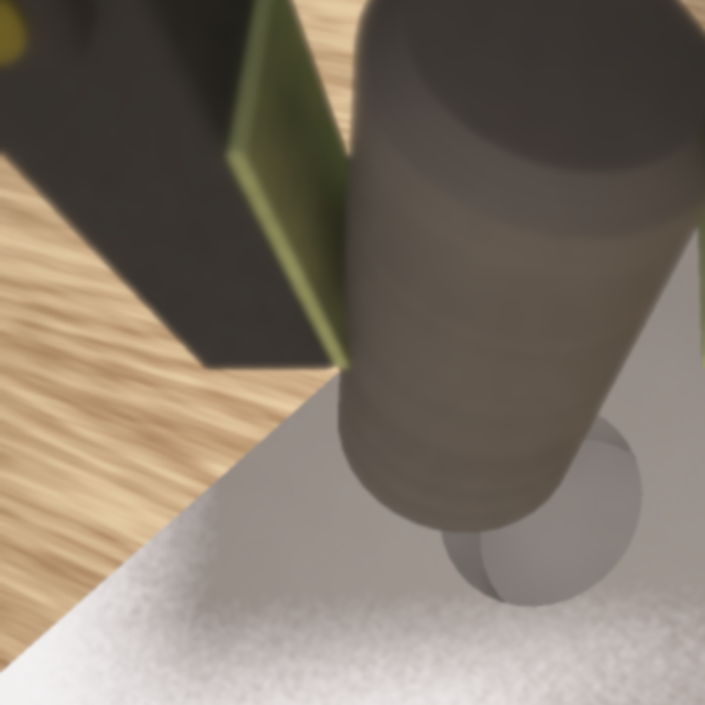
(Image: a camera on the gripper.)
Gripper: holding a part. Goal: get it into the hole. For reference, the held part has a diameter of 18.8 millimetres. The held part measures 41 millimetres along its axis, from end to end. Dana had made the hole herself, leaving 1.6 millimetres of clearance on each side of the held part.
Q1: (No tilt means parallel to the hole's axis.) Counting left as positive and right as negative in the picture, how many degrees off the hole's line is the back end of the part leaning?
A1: -29°
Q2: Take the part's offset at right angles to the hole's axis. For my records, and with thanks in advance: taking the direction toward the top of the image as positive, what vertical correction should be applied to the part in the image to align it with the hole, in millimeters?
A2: +1 mm
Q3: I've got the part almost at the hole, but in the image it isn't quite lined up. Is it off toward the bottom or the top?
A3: bottom
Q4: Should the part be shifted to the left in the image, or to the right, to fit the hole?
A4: It should be shifted to the left.
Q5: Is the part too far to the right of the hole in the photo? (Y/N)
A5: Y
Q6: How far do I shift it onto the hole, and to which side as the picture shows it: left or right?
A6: 1 mm to the left
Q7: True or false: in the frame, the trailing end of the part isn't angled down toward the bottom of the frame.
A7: True
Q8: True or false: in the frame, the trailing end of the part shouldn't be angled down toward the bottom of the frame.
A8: False
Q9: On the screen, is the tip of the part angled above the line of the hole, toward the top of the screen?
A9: No
